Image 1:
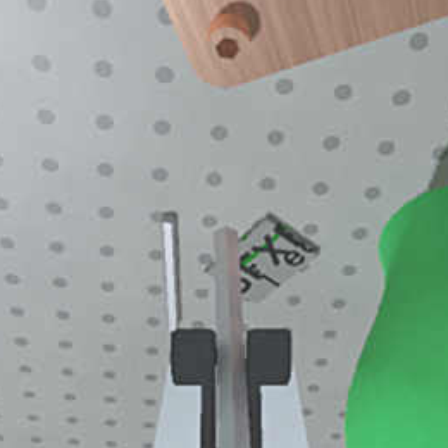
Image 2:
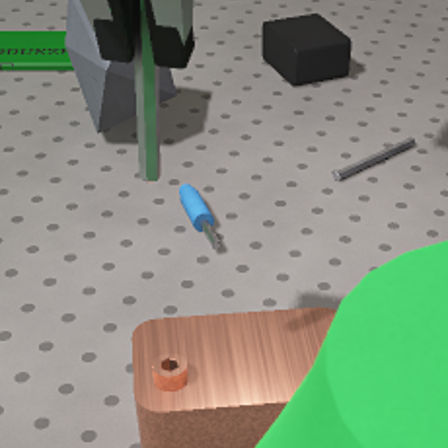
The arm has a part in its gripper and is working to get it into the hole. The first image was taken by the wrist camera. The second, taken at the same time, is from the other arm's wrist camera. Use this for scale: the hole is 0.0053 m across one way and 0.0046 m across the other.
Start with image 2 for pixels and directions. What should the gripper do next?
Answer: Tilt the part's tail end 3° left and 3° closer to the camera, pivoting on its tip. Roll it 20° counterclockwise, as seen from its tail end. Shift the part 0.8 mm right and 1.6 mm farther from the camera. Then slide it straight in.
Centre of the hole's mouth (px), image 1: (227, 48)
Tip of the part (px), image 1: (225, 236)
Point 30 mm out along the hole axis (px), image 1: (227, 130)
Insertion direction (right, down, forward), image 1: [0.00, -0.79, 0.61]
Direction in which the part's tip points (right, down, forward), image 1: [-0.03, -0.75, 0.66]
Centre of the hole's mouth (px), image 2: (169, 364)
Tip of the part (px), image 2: (150, 178)
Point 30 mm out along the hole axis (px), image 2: (162, 277)
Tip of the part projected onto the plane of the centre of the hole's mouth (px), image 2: (167, 368)
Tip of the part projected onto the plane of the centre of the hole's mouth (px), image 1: (226, 56)
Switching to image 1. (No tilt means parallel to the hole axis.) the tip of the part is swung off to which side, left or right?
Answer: left
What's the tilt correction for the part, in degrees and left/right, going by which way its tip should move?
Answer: 2° right
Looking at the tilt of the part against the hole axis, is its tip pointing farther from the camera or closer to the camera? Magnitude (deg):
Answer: 4° farther
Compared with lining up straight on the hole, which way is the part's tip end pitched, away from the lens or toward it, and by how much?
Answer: Away from the lens, 4°
